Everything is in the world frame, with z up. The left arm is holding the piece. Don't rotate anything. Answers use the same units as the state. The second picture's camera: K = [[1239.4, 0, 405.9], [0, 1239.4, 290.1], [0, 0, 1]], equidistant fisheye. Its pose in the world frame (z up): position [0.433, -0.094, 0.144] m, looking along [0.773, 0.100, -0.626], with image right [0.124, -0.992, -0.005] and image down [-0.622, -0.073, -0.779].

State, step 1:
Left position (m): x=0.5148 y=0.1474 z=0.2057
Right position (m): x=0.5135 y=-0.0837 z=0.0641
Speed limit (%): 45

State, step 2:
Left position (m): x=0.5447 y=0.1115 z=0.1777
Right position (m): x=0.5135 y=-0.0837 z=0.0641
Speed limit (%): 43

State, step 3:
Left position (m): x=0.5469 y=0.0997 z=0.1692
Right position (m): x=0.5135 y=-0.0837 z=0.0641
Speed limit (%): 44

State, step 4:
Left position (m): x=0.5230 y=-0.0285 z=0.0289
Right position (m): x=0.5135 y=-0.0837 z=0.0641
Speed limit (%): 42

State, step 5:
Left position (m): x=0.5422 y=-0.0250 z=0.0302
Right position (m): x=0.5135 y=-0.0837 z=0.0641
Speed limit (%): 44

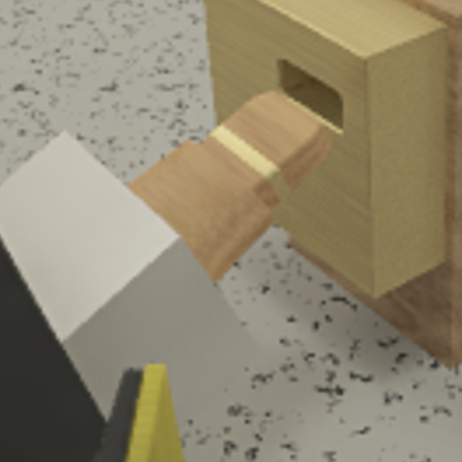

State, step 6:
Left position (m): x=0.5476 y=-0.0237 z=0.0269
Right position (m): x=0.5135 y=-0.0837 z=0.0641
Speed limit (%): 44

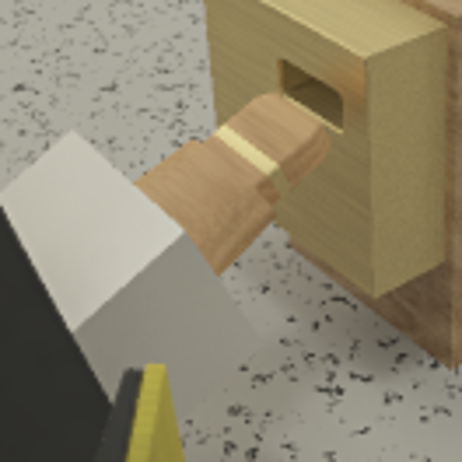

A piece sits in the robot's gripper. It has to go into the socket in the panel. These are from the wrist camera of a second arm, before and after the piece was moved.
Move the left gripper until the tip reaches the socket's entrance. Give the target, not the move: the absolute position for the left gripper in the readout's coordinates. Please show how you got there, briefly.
Now at x=0.5476 y=-0.0237 z=0.0269
Move by x=0.0051 y=-0.0001 z=0.0009
x: 0.5476 + 0.0051 = 0.5527
y: -0.0237 - 0.0001 = -0.0238
z: 0.0269 + 0.0009 = 0.0278
Final answer: x=0.5527 y=-0.0238 z=0.0278
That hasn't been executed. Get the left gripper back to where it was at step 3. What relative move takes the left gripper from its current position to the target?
x=-0.0007 y=0.1234 z=0.1423
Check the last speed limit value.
44%
